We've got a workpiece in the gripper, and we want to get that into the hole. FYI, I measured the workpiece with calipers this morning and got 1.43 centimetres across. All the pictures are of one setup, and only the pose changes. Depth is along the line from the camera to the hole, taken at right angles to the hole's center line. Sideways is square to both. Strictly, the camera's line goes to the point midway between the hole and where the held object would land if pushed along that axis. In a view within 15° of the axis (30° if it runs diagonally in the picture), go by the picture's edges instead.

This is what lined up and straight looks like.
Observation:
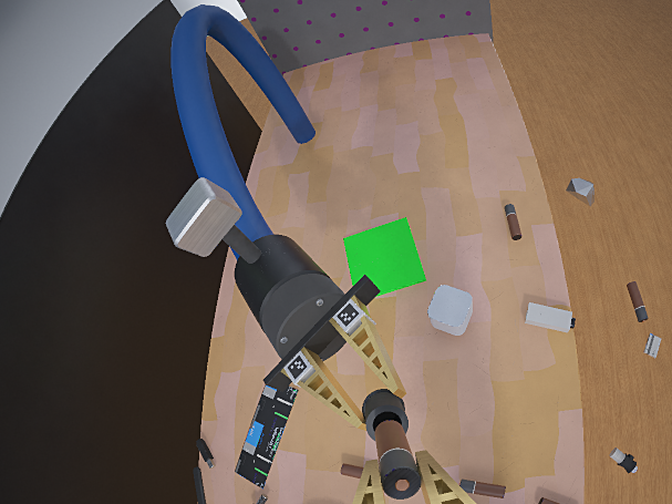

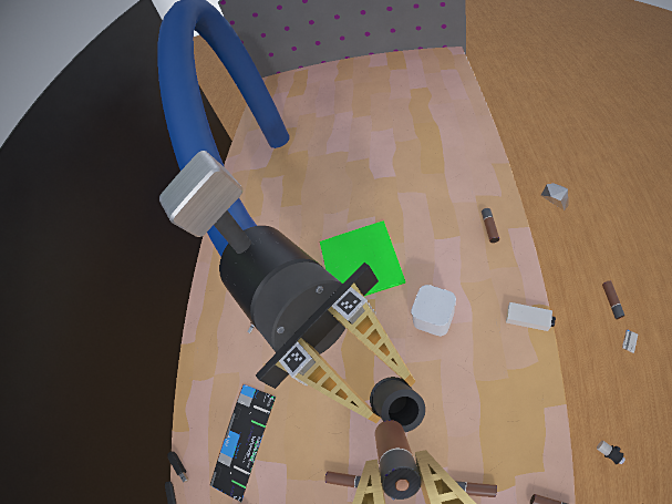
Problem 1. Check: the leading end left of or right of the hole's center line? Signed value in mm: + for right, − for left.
-7
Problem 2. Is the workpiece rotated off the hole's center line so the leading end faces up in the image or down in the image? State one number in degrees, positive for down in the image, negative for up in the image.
-2.8
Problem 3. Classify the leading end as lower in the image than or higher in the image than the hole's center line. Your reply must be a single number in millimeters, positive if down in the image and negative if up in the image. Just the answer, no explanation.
11
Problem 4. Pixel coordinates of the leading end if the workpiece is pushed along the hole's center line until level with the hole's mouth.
(388, 432)
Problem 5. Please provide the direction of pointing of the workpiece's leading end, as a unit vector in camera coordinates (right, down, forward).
[-0.08, -0.04, 1.00]

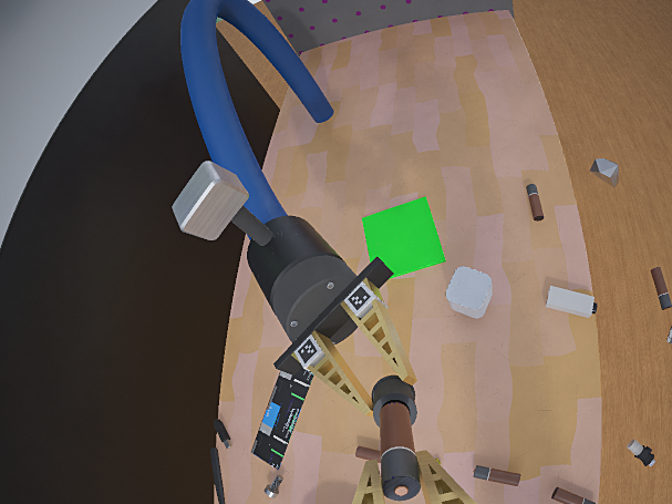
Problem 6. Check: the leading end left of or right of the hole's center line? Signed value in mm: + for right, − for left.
0
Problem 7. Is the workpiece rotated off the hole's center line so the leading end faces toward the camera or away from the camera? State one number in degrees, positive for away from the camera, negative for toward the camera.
-11.3
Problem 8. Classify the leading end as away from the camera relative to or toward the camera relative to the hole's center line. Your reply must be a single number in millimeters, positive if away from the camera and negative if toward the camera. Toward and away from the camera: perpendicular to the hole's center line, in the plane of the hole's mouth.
-3
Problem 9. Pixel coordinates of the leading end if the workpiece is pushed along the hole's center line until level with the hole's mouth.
(393, 407)
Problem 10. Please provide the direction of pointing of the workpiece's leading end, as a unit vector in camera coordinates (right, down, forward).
[-0.03, -0.29, 0.96]

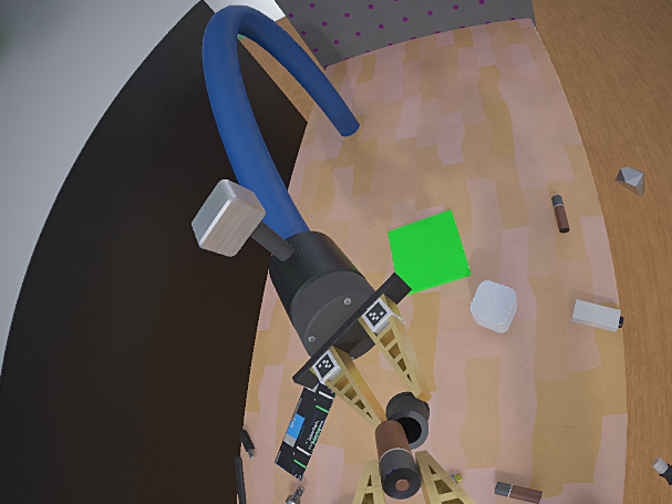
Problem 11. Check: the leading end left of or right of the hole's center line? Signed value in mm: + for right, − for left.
-8
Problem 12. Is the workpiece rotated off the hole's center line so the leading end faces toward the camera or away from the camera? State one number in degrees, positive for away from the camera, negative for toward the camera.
2.5
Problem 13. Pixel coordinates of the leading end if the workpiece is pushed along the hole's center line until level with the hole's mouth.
(390, 428)
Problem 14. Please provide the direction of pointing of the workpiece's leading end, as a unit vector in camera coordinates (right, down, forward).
[-0.08, -0.04, 1.00]

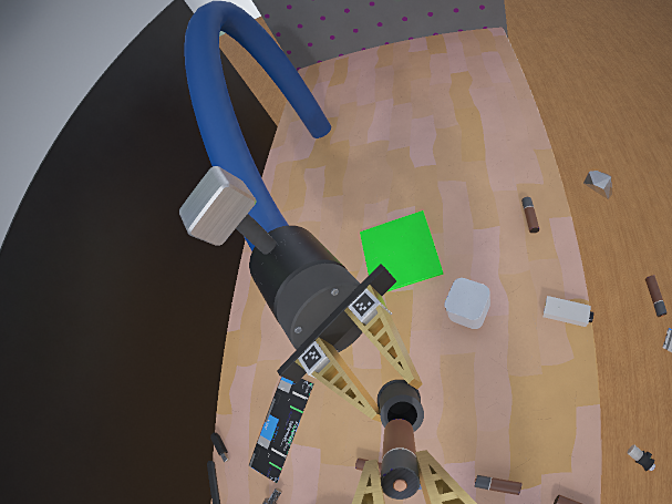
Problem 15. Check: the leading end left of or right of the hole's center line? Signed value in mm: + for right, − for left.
-3
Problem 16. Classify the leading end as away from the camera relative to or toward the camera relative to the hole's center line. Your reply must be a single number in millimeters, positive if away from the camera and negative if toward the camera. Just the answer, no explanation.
5
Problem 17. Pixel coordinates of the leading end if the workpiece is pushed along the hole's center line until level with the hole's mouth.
(397, 425)
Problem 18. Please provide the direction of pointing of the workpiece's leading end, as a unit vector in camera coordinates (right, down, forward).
[0.03, -0.05, 1.00]

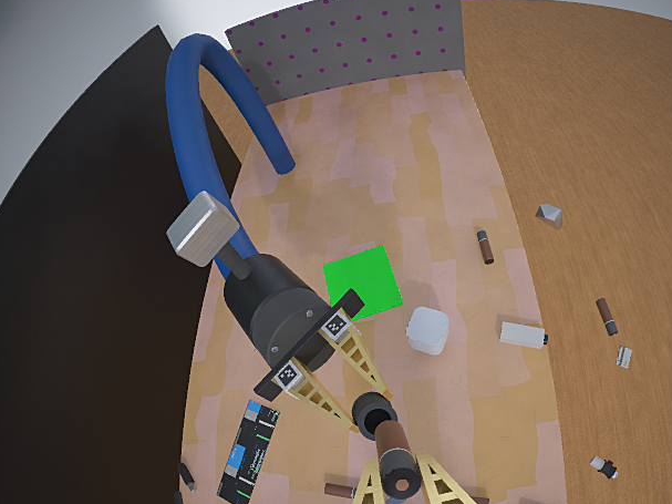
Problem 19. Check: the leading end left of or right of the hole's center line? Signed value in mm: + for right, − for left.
2
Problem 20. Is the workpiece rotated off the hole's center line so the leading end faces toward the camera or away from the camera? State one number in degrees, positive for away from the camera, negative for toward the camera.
-3.1
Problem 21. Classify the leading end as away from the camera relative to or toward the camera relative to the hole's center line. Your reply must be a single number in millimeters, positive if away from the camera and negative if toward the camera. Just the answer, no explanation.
1
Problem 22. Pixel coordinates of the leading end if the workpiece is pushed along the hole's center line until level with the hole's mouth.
(382, 422)
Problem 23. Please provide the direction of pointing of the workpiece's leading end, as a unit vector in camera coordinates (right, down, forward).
[-0.08, -0.04, 1.00]
